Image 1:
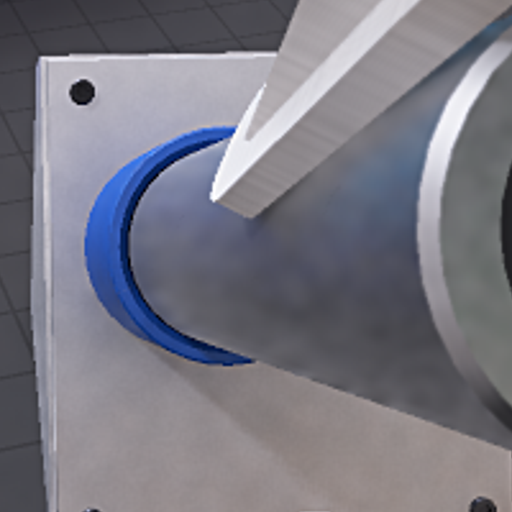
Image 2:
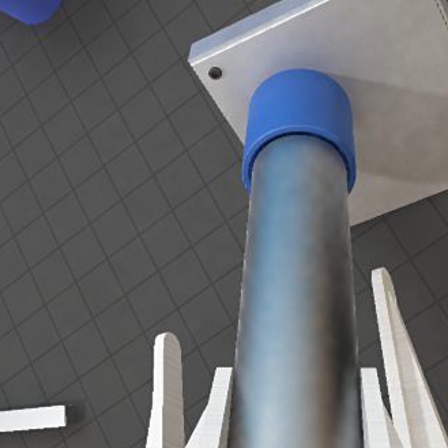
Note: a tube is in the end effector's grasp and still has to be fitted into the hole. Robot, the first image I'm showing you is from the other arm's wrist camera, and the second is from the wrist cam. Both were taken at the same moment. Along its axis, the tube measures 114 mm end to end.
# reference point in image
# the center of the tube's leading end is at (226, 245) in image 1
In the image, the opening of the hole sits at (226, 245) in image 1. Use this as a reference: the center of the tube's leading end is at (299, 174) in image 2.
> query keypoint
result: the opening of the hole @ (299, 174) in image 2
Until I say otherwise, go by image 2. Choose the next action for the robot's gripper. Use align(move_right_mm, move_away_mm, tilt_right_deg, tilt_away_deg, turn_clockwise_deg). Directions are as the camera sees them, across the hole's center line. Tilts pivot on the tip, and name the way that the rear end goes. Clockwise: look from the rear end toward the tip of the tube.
align(0.0, 0.0, 0, 0, 0)
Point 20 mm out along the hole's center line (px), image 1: (259, 244)
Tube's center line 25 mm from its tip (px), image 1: (270, 244)
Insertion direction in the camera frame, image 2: [0.02, -0.60, 0.80]
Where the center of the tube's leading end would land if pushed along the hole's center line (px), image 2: (299, 174)
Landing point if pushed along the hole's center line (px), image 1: (226, 245)
